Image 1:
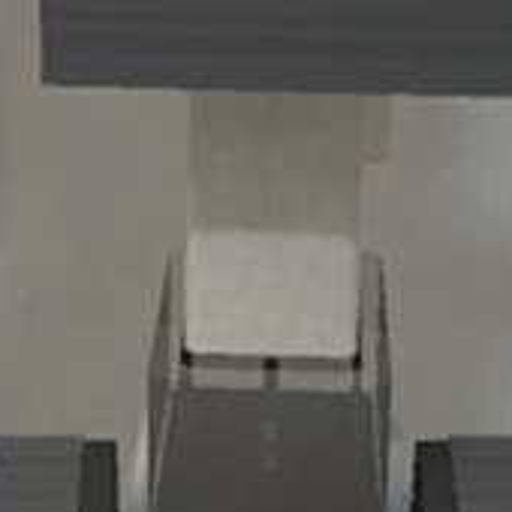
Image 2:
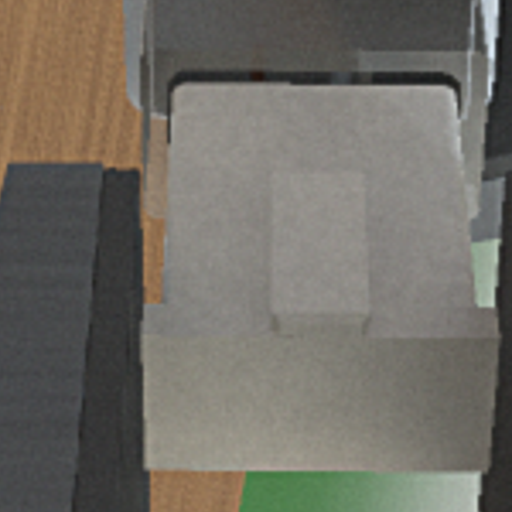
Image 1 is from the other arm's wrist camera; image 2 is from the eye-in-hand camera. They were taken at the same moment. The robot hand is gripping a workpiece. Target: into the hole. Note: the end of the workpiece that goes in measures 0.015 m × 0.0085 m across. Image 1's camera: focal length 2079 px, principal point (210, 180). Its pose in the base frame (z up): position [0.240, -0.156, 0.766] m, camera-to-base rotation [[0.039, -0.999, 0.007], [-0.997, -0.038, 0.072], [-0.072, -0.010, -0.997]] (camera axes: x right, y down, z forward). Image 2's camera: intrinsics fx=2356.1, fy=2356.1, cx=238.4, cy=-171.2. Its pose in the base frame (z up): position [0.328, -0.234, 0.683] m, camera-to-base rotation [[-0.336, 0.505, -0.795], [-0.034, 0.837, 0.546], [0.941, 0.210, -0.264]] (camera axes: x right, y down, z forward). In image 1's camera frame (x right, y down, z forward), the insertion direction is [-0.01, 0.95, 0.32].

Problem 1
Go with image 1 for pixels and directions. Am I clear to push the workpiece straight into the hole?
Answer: Yes. It's lined up and straight, so push it straight in.
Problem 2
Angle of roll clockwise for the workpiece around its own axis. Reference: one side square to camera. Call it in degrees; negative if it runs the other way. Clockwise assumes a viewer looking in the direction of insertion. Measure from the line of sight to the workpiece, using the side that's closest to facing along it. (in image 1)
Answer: 1
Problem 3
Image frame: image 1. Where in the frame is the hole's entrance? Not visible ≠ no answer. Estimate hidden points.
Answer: (272, 310)
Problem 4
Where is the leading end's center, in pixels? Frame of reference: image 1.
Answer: (272, 303)
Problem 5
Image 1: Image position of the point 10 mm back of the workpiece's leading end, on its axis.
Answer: (277, 121)
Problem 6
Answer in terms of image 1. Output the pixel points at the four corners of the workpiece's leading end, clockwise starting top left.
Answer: (199, 251), (351, 255), (356, 362), (184, 357)
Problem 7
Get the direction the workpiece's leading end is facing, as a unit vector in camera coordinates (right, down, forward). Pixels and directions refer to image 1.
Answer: [-0.01, 0.95, 0.32]
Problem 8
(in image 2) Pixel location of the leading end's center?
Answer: (312, 142)
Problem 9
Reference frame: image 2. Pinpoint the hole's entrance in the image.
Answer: (312, 137)
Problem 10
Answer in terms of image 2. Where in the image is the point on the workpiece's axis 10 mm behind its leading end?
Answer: (315, 273)
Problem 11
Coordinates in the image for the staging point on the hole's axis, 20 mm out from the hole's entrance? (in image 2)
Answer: (319, 417)
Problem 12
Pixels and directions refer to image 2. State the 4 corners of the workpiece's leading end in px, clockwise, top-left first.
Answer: (172, 79), (456, 82), (448, 203), (174, 200)
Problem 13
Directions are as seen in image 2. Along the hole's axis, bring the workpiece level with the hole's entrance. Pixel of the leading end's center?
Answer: (312, 137)
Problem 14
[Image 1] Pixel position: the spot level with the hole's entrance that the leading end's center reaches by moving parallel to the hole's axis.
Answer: (272, 310)
